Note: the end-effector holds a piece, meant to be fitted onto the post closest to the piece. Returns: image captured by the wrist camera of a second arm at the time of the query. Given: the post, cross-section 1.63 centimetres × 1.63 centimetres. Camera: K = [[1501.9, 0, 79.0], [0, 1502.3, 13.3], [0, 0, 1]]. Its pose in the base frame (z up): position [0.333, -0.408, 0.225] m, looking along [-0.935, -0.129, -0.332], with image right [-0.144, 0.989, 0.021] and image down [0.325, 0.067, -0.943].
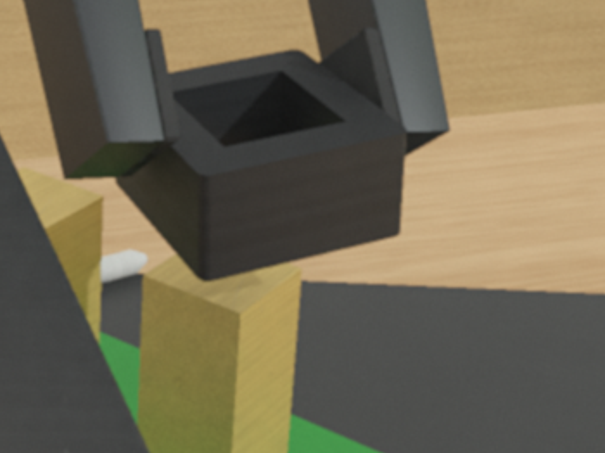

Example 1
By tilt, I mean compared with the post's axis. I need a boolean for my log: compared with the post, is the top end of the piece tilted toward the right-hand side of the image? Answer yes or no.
no
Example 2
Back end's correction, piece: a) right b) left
a
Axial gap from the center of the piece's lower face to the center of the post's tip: 12 mm
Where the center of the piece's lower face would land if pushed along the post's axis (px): [247, 284]
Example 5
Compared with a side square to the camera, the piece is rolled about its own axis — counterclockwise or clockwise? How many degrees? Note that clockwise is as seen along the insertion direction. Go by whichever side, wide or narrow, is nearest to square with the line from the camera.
28° counterclockwise
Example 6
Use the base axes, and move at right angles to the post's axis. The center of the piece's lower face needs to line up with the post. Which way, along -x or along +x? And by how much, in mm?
3 mm -x
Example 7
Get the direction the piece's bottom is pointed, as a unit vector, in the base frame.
[-0.06, 0.04, -1.00]
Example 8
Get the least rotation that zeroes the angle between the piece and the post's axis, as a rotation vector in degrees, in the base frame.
[-2, -3, 0]
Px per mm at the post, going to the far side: 3.4
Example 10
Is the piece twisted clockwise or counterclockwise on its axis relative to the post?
Clockwise
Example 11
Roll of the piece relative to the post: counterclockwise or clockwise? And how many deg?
31° clockwise
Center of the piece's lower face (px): [252, 207]
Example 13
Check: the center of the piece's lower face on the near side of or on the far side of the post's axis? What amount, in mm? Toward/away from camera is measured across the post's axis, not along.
3 mm to the near side
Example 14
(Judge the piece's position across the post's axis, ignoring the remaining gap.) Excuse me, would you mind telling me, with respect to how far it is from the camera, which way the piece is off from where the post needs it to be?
Too near the camera
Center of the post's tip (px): [223, 271]
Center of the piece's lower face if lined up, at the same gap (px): [227, 195]
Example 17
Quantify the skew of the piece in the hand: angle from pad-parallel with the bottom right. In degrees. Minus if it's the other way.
10
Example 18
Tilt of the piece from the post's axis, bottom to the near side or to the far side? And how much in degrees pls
3° to the far side
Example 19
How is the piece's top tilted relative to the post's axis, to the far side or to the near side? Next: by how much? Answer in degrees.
3° to the near side
